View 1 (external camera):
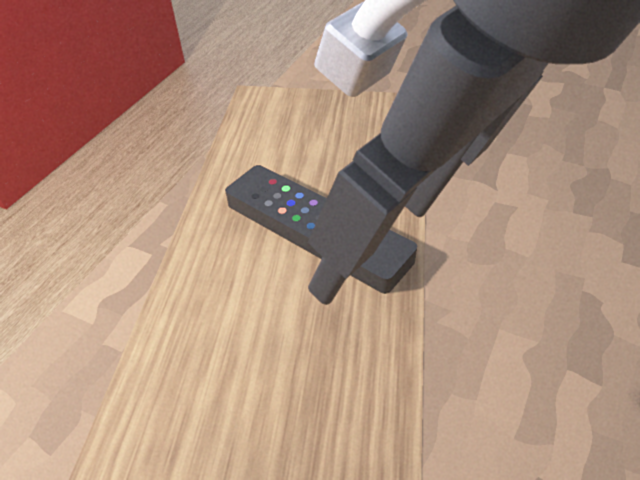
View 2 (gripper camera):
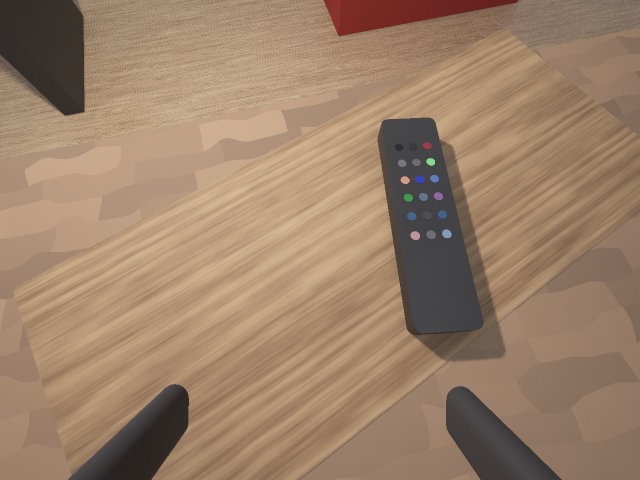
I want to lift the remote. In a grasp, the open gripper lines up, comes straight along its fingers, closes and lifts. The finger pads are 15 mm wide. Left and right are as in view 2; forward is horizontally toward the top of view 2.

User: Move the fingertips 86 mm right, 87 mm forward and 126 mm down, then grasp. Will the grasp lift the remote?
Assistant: Yes.

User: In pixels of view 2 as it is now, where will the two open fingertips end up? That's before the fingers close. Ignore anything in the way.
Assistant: [382, 255] and [477, 256]

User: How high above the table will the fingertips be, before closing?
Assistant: 8 mm
